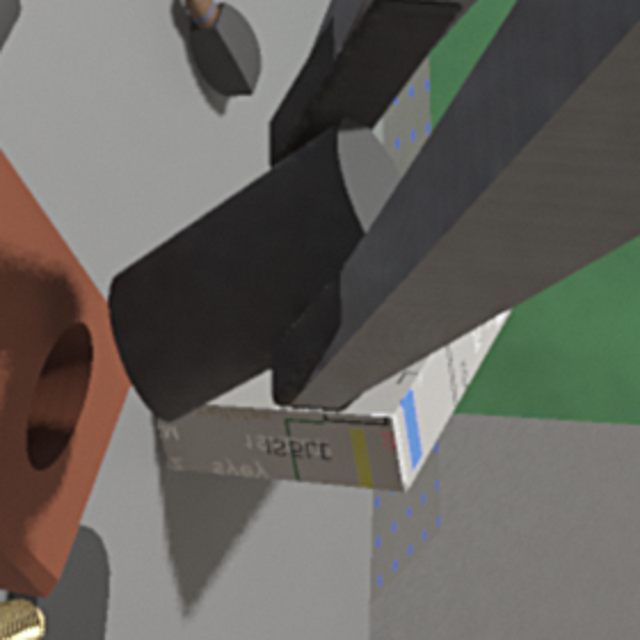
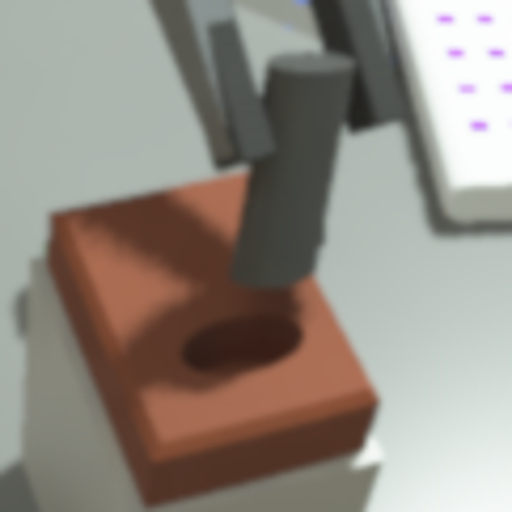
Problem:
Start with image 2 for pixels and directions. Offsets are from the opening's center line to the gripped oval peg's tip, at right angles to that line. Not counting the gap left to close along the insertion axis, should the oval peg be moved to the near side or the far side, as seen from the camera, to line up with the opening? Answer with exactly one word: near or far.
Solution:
near

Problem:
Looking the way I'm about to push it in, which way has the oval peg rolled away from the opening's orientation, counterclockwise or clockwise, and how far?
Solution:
Counterclockwise, 29°.

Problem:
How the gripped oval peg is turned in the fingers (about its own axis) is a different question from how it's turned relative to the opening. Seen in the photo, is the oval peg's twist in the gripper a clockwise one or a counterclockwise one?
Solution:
It's a counterclockwise twist.

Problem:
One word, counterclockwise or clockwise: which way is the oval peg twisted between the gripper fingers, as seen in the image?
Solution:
counterclockwise

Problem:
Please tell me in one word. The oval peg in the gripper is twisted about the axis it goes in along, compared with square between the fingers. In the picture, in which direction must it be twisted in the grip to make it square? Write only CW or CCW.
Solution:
CW

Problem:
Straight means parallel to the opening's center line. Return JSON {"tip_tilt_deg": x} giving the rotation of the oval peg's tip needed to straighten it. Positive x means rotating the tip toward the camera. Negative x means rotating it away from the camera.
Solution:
{"tip_tilt_deg": -30}

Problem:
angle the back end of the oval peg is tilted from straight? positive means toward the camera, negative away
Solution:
-30°

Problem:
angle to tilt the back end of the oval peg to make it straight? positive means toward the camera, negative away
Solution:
+30°

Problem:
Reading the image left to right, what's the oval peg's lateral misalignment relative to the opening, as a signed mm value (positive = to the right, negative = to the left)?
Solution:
+2.3 mm

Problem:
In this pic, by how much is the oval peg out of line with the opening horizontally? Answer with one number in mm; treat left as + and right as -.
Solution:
-2.3 mm
